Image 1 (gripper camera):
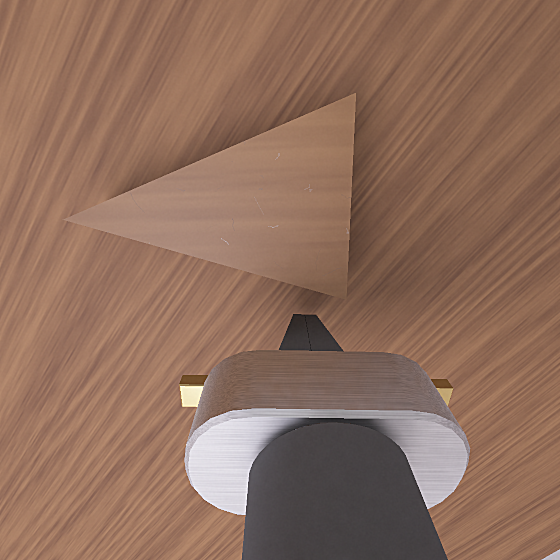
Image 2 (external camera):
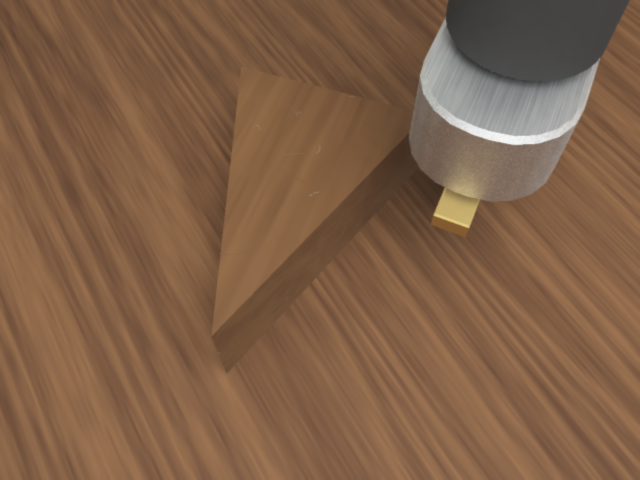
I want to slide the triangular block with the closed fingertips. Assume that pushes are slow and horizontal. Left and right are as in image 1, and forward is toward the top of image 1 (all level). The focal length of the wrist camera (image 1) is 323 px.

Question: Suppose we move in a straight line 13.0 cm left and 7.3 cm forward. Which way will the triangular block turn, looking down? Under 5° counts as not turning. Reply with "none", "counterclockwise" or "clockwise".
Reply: none

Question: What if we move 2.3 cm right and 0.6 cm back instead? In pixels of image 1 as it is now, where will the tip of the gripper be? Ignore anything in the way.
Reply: (346, 327)

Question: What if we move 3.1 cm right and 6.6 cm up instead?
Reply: (408, 410)

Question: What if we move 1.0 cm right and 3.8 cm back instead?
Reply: (320, 375)

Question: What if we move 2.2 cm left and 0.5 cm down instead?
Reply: (263, 312)
